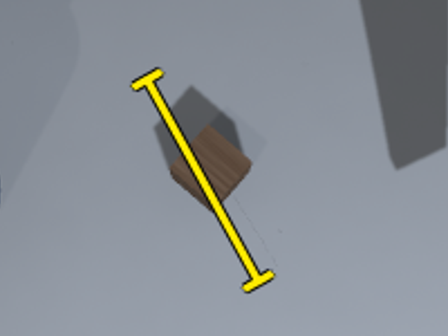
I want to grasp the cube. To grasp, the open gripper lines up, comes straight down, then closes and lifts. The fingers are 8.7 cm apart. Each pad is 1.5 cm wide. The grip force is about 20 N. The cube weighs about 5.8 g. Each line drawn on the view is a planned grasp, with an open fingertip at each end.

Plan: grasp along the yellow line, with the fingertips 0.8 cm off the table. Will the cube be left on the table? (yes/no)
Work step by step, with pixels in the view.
Open fingertips: [147, 79] and [258, 281]
Way in: clear.
The fingers overlap it by 1.4 cm from their tips.
Width at the pads: 2.5 cm
Once gripped, the pads press on it head-on.
Weight: about 5.8 g
Center of mass: [210, 170], 0.5 cm horizontally from the middle of where it's gripped
The pads can hold that.
Answer: no
